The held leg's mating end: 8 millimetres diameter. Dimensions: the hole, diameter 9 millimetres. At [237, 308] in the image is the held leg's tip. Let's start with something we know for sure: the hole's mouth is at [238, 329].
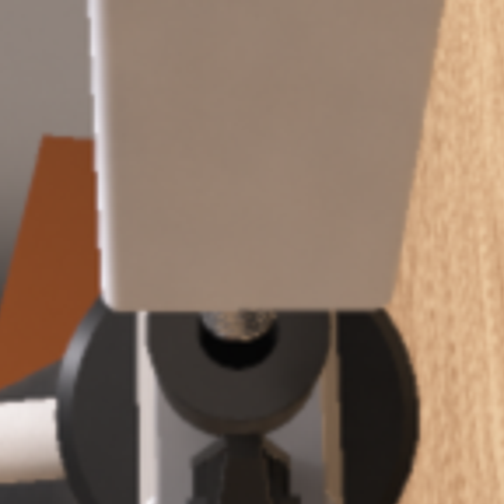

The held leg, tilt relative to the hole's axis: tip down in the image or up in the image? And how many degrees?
Down, 22°
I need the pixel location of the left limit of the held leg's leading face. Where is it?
[200, 307]
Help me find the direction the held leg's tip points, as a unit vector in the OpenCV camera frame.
[0.00, 0.54, 0.84]
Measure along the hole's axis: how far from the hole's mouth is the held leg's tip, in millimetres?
Can't tell exactly when looking along the axis: roughly 7 to 27 mm. A look from the side would help.
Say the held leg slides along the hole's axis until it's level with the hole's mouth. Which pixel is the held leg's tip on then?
[237, 327]
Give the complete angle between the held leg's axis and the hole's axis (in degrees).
22°
